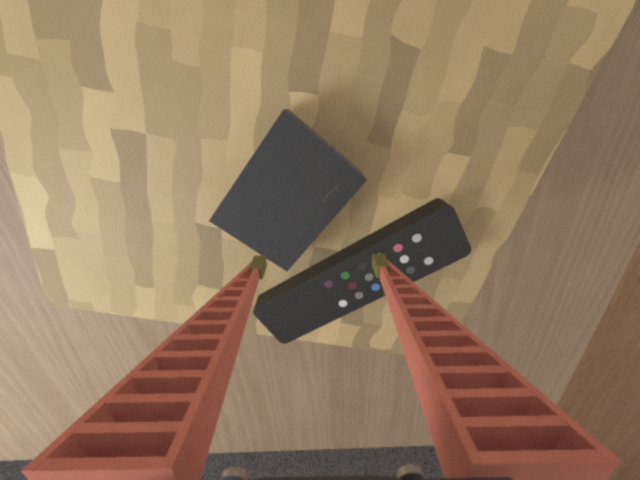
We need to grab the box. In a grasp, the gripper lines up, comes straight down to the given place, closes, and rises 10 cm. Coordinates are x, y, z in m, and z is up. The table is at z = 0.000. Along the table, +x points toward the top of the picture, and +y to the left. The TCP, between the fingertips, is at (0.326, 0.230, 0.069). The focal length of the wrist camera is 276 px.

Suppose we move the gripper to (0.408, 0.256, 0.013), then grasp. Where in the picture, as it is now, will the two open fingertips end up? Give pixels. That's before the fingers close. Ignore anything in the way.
(229, 109) and (326, 107)

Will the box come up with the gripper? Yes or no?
No
